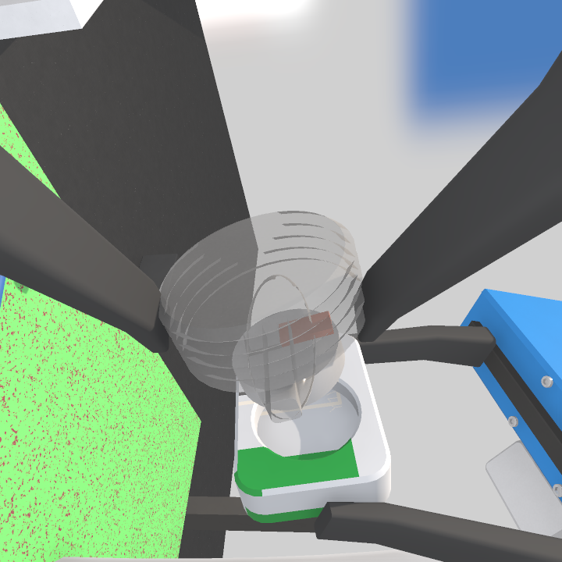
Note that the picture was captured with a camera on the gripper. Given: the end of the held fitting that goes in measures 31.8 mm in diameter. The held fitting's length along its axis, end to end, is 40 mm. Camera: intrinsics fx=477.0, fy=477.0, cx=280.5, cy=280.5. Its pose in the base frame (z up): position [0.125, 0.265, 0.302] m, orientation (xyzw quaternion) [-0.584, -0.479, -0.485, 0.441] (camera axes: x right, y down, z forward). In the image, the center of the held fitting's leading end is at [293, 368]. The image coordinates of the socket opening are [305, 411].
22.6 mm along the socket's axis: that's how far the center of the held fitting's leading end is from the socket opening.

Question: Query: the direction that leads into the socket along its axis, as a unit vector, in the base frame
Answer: [0.89, 0.46, 0.01]
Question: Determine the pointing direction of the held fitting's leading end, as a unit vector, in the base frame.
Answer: [0.87, 0.47, 0.16]
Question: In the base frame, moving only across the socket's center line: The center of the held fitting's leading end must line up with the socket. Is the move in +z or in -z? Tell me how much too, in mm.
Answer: +z, 1.1 mm
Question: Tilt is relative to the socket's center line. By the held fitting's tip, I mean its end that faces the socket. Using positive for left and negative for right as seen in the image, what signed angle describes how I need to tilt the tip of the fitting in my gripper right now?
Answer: 9°
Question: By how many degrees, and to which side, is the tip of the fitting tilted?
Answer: 9° to the right
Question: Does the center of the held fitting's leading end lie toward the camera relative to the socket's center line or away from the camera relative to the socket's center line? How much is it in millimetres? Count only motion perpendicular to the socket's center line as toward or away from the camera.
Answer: Toward, 2.1 mm
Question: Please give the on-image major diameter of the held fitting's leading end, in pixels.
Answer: 102 px
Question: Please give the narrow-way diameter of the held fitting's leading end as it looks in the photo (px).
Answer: 72 px
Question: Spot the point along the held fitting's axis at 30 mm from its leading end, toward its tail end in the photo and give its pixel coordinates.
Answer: [262, 291]
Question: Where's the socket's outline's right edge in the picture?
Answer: [357, 403]
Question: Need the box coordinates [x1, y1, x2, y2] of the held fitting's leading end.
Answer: [245, 332, 343, 410]
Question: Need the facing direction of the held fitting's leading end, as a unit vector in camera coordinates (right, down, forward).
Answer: [0.29, 0.78, 0.56]
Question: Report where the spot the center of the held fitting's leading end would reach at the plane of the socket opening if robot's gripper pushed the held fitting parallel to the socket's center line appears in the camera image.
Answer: [301, 417]
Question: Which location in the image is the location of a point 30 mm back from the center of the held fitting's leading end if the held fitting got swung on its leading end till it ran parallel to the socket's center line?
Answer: [279, 287]
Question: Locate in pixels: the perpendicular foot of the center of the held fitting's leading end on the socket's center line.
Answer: [297, 362]
